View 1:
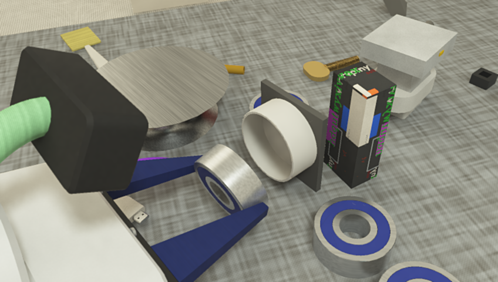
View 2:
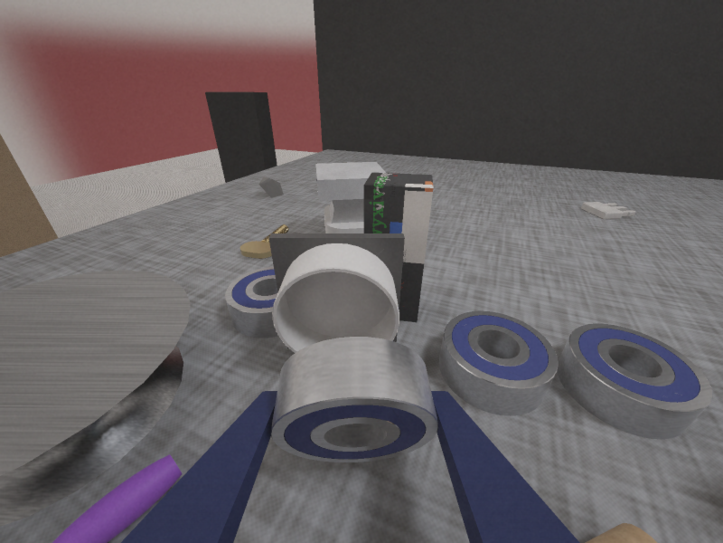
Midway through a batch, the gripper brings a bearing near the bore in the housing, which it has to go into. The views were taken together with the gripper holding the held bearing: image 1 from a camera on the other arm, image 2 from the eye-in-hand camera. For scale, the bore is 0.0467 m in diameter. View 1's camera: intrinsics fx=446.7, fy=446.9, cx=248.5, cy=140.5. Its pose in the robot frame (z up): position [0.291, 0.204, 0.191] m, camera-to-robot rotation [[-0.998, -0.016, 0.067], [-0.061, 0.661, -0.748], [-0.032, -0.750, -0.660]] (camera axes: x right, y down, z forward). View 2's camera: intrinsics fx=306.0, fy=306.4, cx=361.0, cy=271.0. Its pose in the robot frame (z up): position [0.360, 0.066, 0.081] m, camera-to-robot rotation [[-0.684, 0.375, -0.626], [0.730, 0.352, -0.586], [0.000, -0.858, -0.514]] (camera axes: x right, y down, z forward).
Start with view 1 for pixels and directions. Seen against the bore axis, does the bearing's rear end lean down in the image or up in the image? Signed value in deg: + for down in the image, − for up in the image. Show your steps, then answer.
Leading end at [240, 175]
10 mm back along its center line: [228, 185]
If it were straight, that would be at [227, 183]
The difference has a component of 2.7 px down in the image
At about 1.71 px/mm, that's 2.7 / 1.71 = 1.6 mm
Its rear end leans asin(1.6 / 10) = 9° that way, so its leading end points up in the image
=> 9
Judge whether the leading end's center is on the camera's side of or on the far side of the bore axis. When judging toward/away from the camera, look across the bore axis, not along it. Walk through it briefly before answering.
View 1: leading end at [240, 175], bore at [266, 147]
View 2: leading end at [354, 379], bore at [336, 322]
Let g be the gap along the axis, d the offset away from view 1's camera, and s the offset downward in view 1
s ≈ 6.4 mm
In view 1 it looks 21.4 mm out along the axis: 0.87 g + 0.49 d - 0.01 s = 21.4
In view 2 it looks 7.6 mm across the axis (right is positive): -0.53 d + 0.85 s = 7.6
Solving: g = 27.0 mm, d = -4.1 mm
=> Camera's side
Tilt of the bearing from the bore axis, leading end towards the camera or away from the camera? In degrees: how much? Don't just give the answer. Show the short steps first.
If it were straight, the bearing would be seen about 66° from end-on
It's seen about 73° from end-on
Its rear end leans 73 - 66 = 7° away from the camera, so its leading end points towards the camera
=> 7 degrees towards
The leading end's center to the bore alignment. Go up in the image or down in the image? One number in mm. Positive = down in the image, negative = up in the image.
-6.4
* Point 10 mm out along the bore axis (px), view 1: [254, 154]
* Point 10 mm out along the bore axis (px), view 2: [334, 340]
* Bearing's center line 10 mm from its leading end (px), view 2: [354, 411]
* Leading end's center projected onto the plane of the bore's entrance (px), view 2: [355, 324]
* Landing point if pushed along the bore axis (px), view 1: [274, 154]
